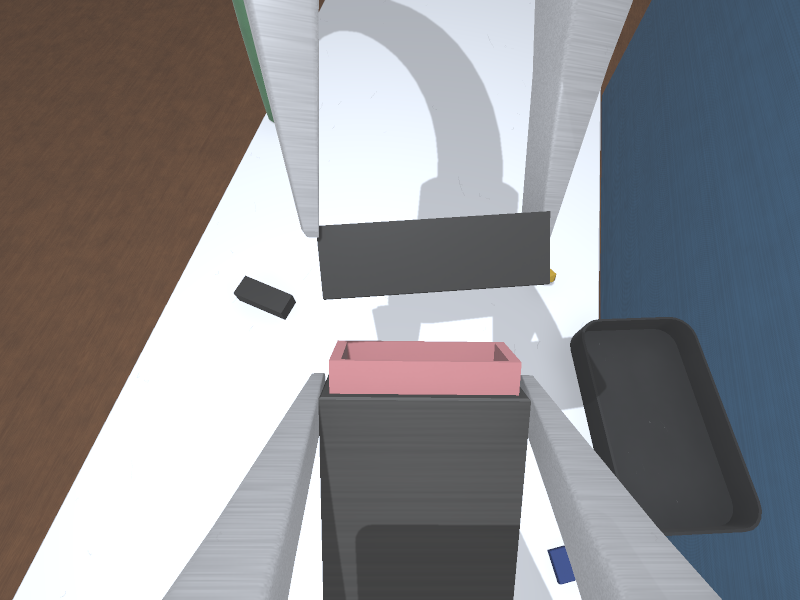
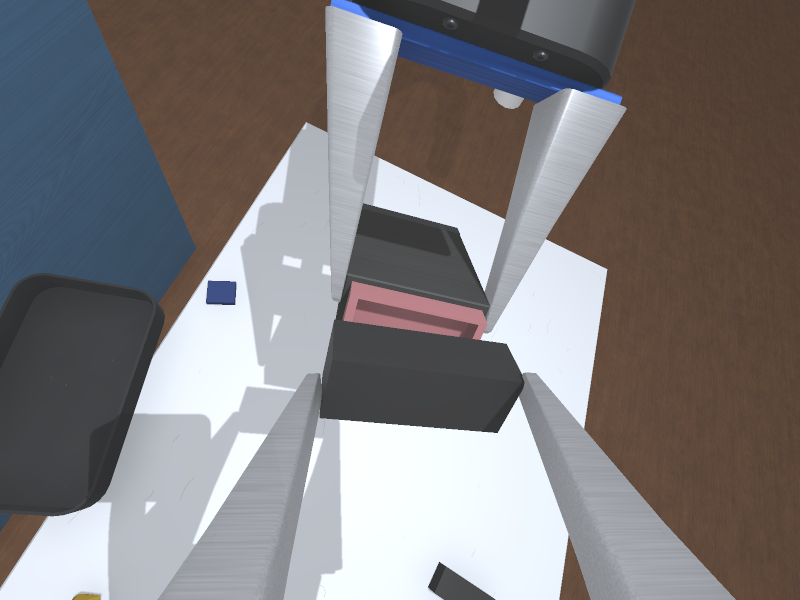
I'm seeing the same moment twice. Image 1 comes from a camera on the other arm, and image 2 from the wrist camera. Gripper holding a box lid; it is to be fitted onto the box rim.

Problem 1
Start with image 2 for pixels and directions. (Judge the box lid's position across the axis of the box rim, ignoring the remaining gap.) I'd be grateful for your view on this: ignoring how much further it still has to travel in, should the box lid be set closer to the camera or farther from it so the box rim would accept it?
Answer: farther

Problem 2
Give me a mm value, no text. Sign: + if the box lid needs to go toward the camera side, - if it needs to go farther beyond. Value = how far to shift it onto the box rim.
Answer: -2.9

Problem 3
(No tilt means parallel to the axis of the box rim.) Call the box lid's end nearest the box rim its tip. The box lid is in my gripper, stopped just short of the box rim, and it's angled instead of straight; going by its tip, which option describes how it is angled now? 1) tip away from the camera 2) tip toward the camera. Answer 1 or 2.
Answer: 2

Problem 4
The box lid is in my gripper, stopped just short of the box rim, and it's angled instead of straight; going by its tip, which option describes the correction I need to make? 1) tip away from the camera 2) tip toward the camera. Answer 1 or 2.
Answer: 1

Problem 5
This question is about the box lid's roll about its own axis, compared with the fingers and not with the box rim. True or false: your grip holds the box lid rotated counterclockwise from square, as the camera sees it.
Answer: False

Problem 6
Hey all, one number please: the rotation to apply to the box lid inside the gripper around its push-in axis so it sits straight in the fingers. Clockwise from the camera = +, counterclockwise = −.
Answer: -14°

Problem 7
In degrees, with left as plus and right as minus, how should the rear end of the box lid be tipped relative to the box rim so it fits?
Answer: +4°

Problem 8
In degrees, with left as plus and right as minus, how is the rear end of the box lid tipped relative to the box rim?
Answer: -4°

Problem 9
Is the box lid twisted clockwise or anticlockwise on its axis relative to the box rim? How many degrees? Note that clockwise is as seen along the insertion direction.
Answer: anticlockwise, 1°

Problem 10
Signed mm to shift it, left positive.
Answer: -0.9 mm

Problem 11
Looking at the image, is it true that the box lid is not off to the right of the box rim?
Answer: Yes

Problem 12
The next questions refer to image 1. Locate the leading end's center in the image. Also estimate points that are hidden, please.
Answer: [432, 285]

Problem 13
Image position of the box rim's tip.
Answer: [423, 350]

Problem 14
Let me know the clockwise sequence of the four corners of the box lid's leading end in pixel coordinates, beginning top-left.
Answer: [334, 286], [519, 273], [549, 284], [323, 300]

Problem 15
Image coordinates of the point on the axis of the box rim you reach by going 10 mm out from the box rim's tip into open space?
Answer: [424, 320]

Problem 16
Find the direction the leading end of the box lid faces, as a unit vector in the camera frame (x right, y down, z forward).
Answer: [0.06, 0.98, 0.18]

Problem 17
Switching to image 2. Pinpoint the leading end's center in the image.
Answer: [414, 358]

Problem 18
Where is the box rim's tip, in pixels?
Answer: [413, 329]

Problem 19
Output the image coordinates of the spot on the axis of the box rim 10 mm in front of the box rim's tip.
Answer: [415, 344]

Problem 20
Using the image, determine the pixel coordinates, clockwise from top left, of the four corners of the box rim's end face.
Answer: [350, 294], [487, 324], [470, 360], [340, 334]

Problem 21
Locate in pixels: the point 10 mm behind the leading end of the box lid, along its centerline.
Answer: [419, 378]

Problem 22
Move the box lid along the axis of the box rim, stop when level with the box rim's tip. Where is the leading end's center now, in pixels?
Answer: [411, 323]

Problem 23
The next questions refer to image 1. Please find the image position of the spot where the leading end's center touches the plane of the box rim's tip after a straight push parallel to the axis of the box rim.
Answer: [429, 353]

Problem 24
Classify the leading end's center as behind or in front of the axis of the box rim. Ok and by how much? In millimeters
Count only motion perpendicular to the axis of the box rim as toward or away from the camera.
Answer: in front, 2.1 mm

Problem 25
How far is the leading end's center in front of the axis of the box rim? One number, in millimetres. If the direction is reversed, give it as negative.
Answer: 2.1

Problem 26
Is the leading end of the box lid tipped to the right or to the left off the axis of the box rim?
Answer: right

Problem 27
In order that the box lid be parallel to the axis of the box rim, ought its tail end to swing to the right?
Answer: yes
